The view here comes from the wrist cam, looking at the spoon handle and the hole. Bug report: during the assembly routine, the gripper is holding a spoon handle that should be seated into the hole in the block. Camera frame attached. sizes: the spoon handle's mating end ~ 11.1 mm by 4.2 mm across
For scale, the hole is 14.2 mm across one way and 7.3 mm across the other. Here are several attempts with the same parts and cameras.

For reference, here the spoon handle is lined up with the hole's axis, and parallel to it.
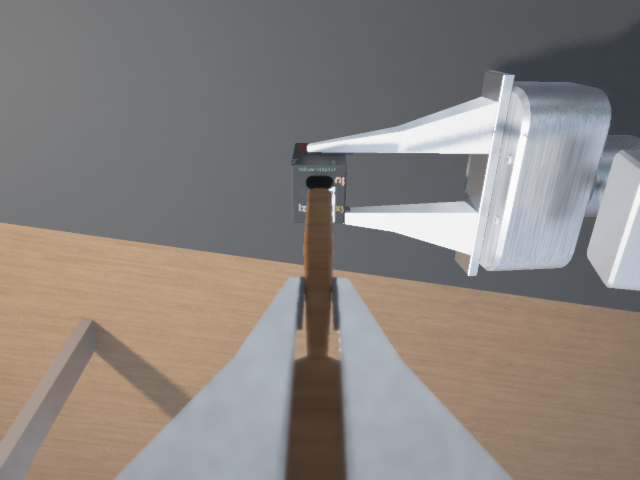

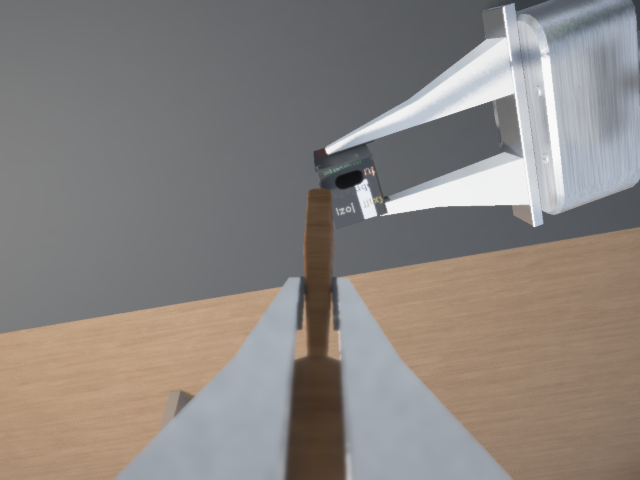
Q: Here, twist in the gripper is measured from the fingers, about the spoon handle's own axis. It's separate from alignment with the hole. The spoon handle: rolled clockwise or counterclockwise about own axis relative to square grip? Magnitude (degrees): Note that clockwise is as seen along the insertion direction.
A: 0 degrees
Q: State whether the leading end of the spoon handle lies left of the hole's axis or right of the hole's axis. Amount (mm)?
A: left, 14.9 mm
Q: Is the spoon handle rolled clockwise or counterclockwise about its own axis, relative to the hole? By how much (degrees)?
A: clockwise, 19 degrees
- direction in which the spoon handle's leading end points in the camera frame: [0.00, -0.43, 0.90]
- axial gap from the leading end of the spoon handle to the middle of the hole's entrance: 1.3 mm

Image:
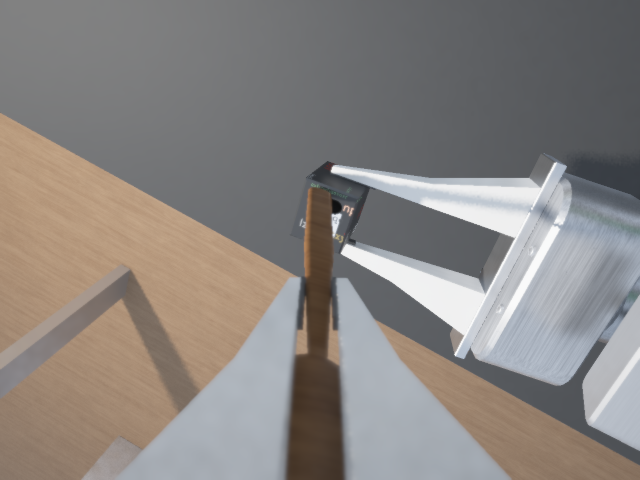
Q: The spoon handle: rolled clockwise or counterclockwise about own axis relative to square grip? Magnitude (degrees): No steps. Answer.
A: clockwise, 18 degrees
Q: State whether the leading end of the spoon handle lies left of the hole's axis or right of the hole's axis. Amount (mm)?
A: left, 3.8 mm
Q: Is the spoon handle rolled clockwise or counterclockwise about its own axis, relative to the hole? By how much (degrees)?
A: clockwise, 3 degrees
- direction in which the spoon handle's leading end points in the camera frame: [0.00, -0.43, 0.90]
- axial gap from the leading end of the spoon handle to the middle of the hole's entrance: 1.0 mm

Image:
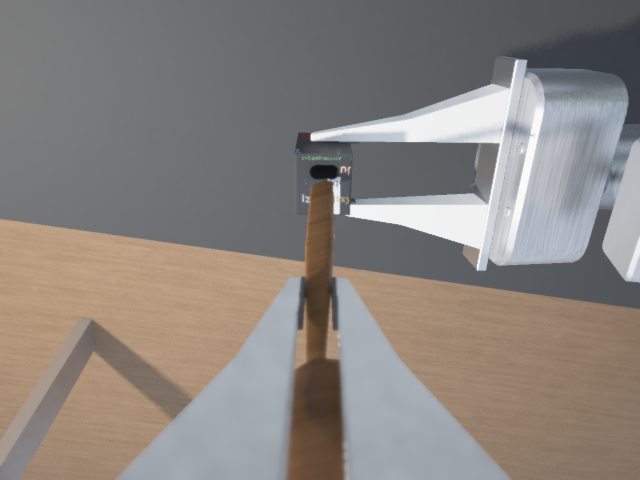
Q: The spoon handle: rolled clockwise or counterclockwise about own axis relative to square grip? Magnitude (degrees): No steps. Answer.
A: counterclockwise, 21 degrees
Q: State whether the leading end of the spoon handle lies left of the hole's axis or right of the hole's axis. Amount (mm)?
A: left, 1.1 mm
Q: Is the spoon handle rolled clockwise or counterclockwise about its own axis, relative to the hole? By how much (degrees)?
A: counterclockwise, 21 degrees
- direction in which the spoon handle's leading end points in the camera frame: [0.02, -0.46, 0.89]
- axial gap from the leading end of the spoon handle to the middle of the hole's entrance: 5.2 mm
